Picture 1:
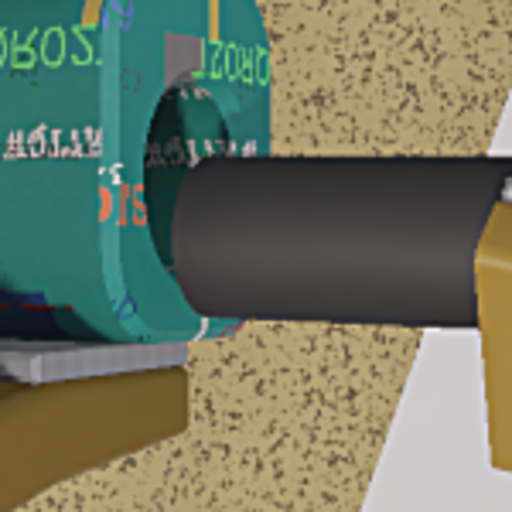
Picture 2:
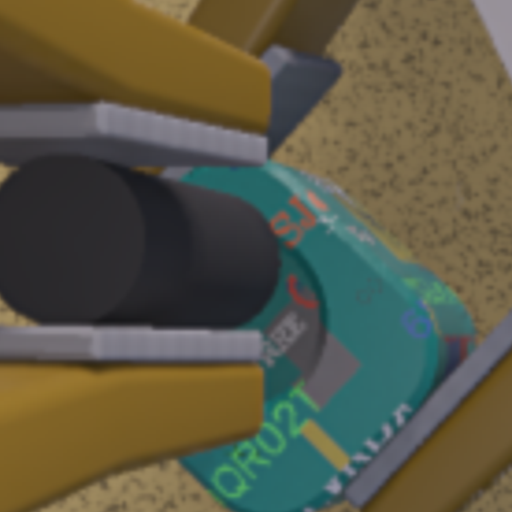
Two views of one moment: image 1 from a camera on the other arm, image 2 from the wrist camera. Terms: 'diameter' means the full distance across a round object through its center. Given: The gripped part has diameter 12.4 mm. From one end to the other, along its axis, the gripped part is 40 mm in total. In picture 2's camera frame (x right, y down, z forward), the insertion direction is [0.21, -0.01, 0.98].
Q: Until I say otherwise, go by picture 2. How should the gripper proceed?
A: Move the gripped part 5.1 mm down in the image. Then guide it straight in.
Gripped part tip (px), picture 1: (212, 236)
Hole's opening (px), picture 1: (200, 181)
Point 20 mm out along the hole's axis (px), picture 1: (438, 177)
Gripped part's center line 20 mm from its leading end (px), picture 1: (458, 242)
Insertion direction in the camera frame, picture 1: [-0.87, 0.00, 0.49]
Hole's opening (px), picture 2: (231, 321)
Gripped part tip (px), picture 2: (212, 262)
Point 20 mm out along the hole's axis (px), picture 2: (172, 319)
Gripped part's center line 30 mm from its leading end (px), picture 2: (104, 246)
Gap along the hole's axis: 2.7 mm
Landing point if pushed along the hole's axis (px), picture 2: (220, 263)
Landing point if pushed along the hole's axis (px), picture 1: (181, 236)

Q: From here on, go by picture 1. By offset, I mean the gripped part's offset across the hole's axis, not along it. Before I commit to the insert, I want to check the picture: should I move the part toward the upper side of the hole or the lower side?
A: Move it toward the upper side in the picture.
